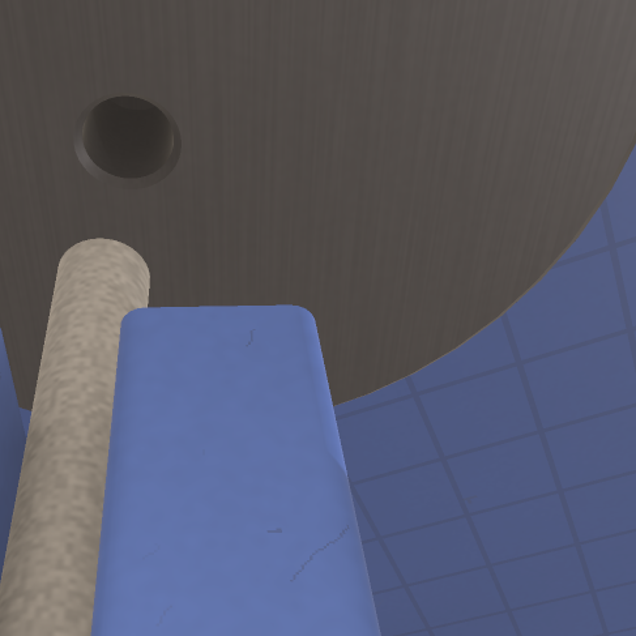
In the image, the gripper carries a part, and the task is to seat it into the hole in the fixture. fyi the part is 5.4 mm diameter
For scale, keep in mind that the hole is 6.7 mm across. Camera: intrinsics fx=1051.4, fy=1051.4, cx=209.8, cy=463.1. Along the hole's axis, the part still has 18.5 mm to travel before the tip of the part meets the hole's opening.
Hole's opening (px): [127, 142]
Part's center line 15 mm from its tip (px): [79, 456]
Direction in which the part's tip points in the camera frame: [0.02, -0.74, 0.67]
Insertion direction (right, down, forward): [0.01, -0.74, 0.67]
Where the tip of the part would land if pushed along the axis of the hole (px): [125, 109]
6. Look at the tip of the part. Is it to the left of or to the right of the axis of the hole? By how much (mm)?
0 mm
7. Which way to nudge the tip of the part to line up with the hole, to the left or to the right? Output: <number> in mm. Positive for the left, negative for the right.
0
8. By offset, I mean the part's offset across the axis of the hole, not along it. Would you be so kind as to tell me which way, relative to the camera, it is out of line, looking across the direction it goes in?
Toward the camera
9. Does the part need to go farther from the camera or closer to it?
Farther from the camera, by 3 mm.
